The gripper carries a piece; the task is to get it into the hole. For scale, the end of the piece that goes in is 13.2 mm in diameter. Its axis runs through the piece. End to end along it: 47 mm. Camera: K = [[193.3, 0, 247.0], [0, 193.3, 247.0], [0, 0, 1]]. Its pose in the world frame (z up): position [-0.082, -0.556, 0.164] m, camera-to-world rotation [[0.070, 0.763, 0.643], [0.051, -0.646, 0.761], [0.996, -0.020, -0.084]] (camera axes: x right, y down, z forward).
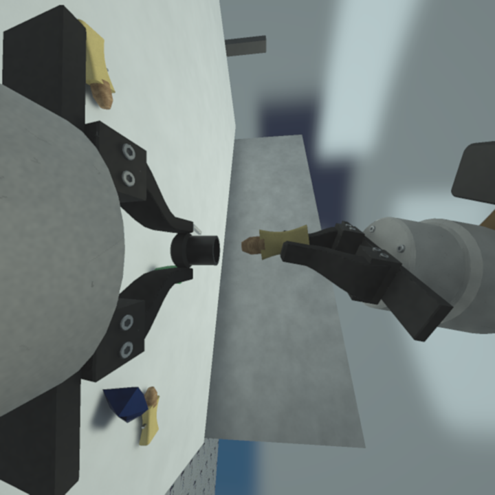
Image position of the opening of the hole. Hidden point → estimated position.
(216, 250)

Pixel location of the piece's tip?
(242, 246)

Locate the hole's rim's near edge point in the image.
(213, 250)

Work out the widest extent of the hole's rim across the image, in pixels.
25

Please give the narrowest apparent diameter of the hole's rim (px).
6

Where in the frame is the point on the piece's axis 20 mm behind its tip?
(269, 244)

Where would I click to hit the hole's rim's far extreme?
(219, 250)

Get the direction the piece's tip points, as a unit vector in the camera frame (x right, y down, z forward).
[-0.99, 0.09, 0.12]

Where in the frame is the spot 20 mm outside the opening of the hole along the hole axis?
(250, 250)

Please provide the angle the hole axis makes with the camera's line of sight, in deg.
76

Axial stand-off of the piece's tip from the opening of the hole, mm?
11 mm

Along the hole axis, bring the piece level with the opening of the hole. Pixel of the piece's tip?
(227, 246)

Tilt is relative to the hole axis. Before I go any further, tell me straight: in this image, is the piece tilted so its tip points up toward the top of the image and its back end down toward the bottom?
No

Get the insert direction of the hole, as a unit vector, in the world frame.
[-0.01, 0.02, -1.00]

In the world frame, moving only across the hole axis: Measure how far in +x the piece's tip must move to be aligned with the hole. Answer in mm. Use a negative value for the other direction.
-18

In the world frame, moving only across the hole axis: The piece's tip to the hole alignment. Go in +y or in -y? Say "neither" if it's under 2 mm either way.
-y

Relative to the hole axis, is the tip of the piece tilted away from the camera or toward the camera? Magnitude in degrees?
2° away

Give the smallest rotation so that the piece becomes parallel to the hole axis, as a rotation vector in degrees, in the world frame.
[2, 5, 0]

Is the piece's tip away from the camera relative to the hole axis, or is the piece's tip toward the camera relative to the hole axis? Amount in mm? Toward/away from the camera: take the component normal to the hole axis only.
Hard to tell from this view: somewhere between 29 mm away and 40 mm away. I'd look again from closer, or from another side.
